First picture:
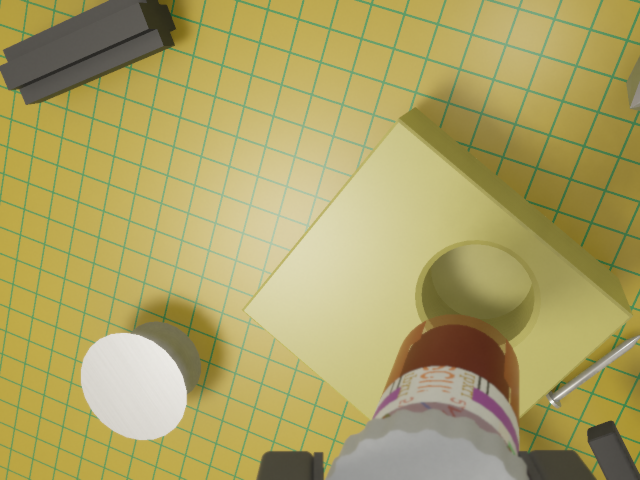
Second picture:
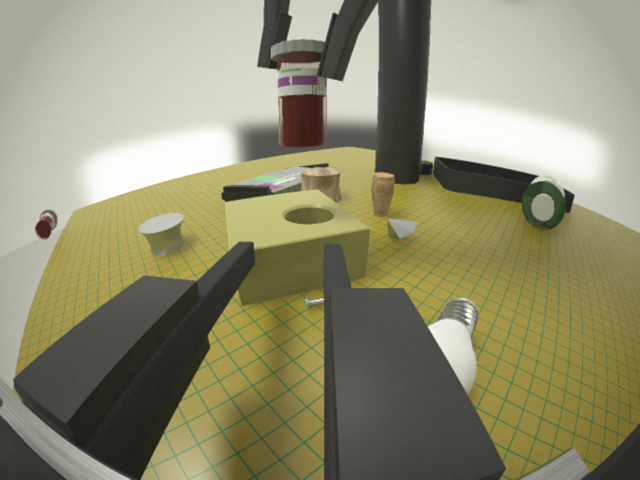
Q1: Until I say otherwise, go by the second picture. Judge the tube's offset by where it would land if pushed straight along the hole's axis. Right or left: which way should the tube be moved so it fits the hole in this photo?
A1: right
